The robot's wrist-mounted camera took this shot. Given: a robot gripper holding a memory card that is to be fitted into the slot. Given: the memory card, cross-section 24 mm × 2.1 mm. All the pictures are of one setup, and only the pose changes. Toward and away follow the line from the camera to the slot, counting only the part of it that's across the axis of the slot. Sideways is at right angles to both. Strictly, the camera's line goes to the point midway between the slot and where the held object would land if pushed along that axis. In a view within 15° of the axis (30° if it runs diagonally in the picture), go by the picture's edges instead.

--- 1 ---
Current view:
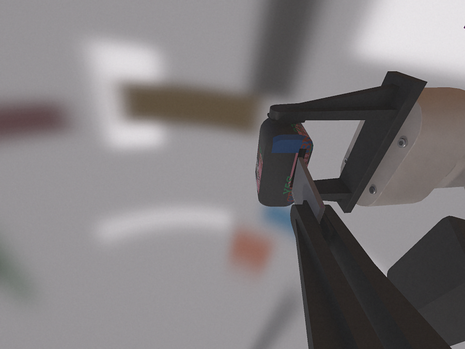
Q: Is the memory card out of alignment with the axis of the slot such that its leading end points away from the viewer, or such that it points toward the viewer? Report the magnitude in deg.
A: 0°
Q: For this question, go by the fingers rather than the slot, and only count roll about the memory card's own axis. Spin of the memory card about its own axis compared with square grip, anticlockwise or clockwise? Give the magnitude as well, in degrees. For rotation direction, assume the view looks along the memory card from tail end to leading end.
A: anticlockwise, 4°
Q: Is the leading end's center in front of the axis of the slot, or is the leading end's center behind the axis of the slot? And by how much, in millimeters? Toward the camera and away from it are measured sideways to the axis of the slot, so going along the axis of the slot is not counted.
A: behind, 1.7 mm
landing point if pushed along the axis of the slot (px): (295, 173)

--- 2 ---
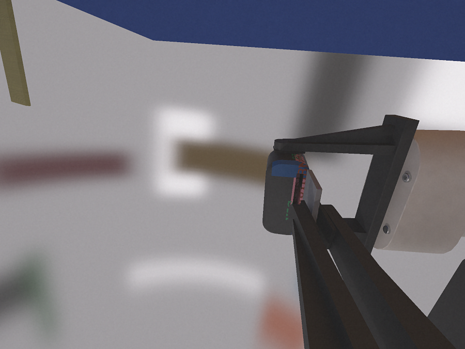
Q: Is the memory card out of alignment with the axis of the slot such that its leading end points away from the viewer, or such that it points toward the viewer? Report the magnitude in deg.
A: away, 9°
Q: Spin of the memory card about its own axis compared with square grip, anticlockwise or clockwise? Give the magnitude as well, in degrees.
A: clockwise, 3°
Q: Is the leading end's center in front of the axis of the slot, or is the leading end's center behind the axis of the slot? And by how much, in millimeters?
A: in front, 2.5 mm
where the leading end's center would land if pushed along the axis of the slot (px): (305, 189)

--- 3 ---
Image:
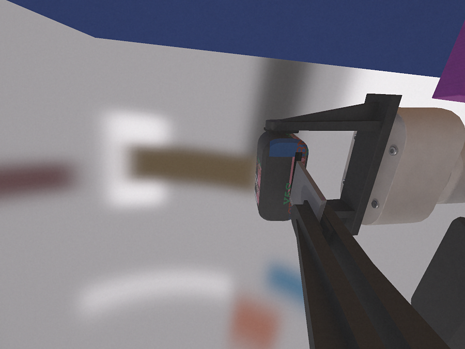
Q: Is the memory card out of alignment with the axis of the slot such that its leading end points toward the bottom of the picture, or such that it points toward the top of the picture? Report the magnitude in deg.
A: up, 7°
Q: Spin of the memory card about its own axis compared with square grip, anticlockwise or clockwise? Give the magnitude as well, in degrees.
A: 0°
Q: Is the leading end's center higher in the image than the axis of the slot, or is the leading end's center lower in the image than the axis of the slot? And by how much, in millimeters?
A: lower, 2.6 mm
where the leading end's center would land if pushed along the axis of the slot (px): (293, 179)

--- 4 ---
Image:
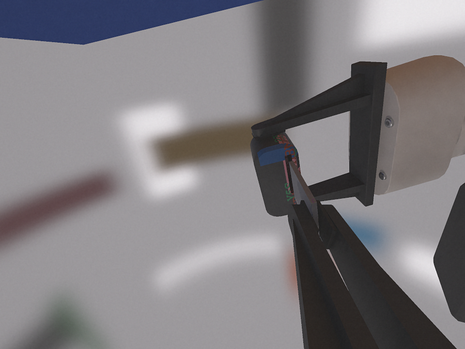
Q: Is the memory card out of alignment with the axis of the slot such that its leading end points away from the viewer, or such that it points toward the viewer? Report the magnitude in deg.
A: 0°
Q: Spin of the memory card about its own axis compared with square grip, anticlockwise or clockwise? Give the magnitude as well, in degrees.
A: anticlockwise, 17°
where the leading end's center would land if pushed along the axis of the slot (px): (291, 175)

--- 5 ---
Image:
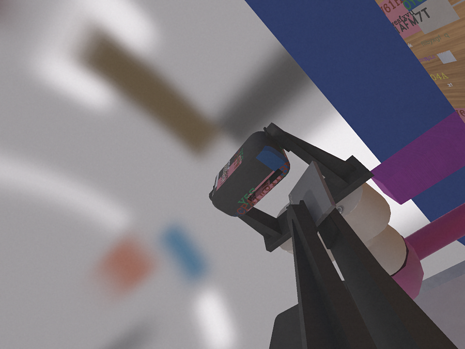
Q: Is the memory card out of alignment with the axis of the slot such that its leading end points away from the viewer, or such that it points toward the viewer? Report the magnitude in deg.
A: 0°
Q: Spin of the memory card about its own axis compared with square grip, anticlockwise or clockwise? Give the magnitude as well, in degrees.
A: clockwise, 19°
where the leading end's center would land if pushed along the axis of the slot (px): (300, 178)

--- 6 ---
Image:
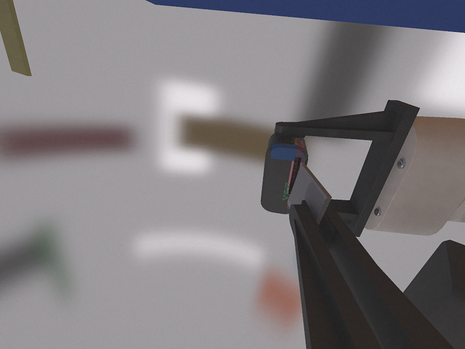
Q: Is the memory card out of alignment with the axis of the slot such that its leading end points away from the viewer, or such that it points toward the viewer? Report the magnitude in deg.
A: away, 3°
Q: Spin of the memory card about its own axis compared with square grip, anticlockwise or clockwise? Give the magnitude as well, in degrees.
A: clockwise, 10°
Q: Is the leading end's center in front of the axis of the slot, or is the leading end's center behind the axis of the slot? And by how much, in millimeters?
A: in front, 2.3 mm
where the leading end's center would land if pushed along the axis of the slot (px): (294, 173)

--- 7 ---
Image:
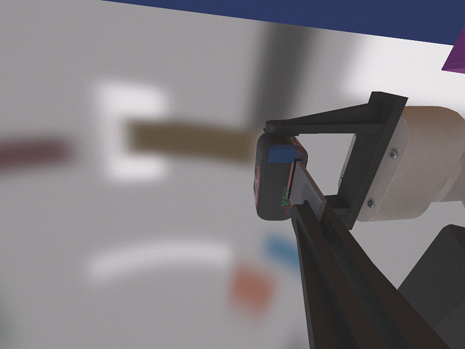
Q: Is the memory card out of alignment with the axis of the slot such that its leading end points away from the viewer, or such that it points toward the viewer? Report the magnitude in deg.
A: 0°
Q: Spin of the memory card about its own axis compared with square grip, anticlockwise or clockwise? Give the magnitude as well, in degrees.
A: 0°
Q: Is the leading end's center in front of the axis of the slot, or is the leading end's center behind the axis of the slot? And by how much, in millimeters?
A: 0.0 mm
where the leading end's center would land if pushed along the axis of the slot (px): (294, 180)

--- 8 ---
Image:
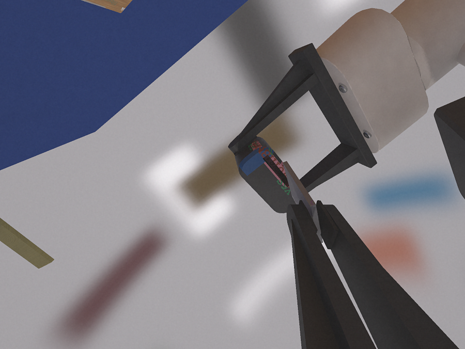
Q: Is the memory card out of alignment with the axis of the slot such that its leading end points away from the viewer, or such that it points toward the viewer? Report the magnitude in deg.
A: toward, 6°
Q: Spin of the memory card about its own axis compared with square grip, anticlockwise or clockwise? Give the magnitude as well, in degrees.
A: anticlockwise, 22°
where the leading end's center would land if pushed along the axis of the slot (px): (281, 169)
